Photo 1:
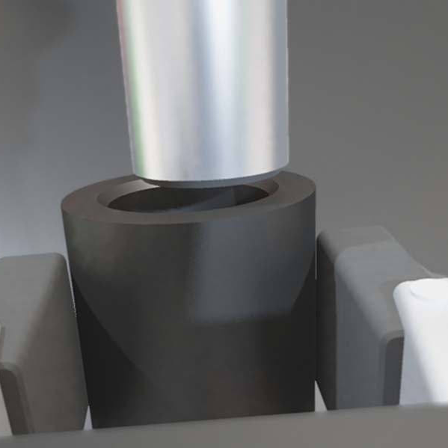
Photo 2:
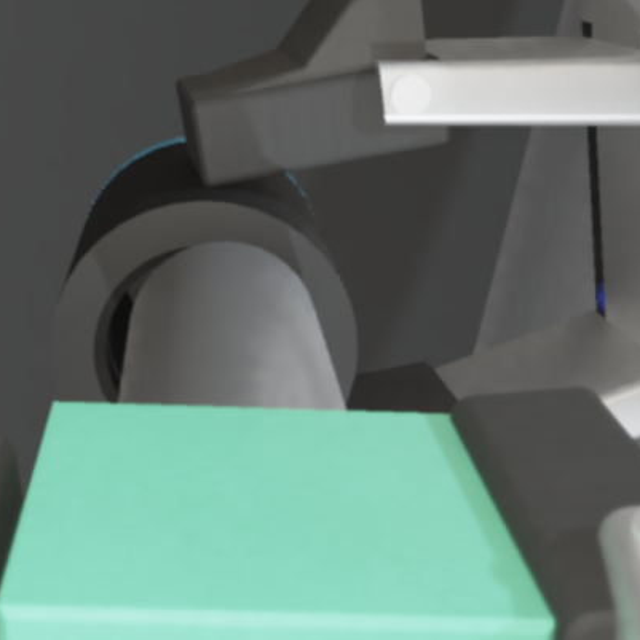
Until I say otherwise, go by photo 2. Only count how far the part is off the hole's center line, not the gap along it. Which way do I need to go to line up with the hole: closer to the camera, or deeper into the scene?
Deeper into the scene.
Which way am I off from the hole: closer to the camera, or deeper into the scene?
Closer to the camera.
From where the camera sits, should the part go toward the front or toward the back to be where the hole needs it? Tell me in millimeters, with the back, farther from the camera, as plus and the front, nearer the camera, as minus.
+4 mm
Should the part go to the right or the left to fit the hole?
It should go to the left.
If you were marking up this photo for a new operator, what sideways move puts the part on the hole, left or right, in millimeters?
Left, 2 mm
